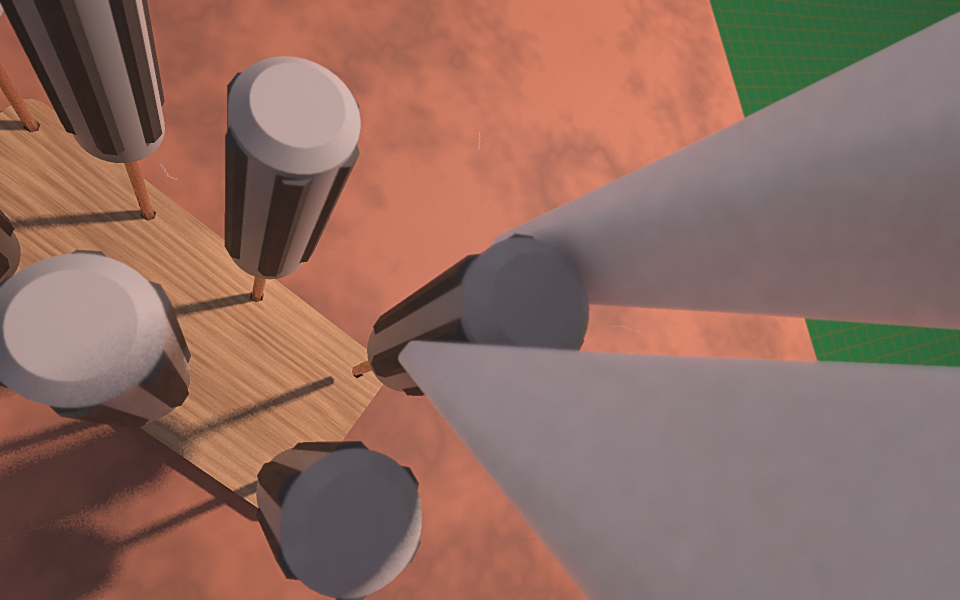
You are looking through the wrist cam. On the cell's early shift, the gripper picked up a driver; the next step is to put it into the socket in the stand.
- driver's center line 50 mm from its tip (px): x=389, y=357
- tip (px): x=356, y=370
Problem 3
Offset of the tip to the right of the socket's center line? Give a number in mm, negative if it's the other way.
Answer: -2.4
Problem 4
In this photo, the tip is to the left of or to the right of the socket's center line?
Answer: left
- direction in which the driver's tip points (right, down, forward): [-0.37, 0.18, 0.91]
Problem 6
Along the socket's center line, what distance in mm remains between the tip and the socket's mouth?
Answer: Hard to tell from nearly end-on: about 0 to 14 mm. A look from the side would help.
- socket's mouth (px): x=357, y=372
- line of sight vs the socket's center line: 13°
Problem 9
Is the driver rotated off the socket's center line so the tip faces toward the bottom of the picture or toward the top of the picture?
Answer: up
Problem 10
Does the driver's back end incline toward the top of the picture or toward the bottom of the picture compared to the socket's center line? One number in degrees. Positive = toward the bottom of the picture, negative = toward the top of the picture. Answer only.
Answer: 2
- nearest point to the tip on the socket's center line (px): x=363, y=368
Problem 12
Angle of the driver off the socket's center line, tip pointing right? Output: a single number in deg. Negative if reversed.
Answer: 1
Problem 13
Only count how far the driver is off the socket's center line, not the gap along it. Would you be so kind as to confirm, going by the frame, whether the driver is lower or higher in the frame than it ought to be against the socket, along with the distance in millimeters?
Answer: Lower, 0.7 mm
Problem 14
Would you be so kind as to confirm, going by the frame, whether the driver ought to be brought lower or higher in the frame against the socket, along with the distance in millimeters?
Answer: Higher, 0.7 mm
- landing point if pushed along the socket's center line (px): x=350, y=373
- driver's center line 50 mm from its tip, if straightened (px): x=392, y=351
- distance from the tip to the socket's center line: 2.5 mm
